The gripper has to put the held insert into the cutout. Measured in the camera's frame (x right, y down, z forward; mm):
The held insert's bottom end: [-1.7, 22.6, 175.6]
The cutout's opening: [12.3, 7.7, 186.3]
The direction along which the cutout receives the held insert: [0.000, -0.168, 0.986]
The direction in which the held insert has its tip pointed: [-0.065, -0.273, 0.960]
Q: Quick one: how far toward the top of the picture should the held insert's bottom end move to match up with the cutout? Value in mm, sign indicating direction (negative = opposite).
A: 12.9
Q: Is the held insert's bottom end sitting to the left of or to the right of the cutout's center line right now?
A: Left
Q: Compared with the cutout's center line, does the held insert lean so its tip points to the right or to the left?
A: Left
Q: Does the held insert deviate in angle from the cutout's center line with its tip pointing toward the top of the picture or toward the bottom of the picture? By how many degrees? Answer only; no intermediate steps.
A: 6.2° up
